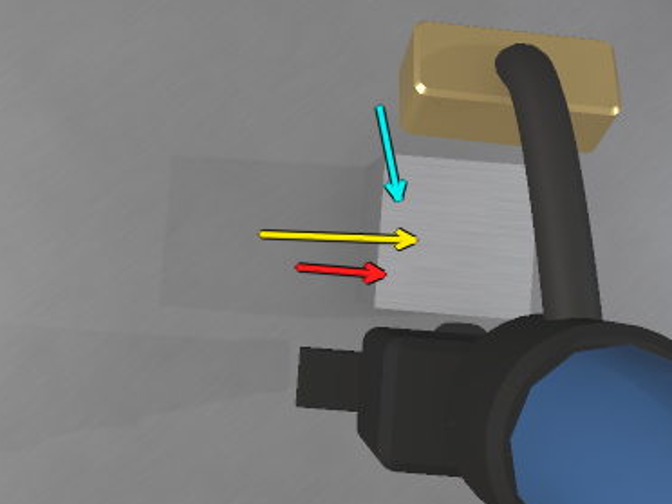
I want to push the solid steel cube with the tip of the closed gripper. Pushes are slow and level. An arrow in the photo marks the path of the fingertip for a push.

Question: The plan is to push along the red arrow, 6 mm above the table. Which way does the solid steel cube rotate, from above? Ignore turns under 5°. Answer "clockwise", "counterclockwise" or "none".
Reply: counterclockwise

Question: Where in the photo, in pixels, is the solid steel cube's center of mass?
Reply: (441, 238)

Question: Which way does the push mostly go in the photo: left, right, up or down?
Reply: right

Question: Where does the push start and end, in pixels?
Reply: From (299, 267) to (381, 274)
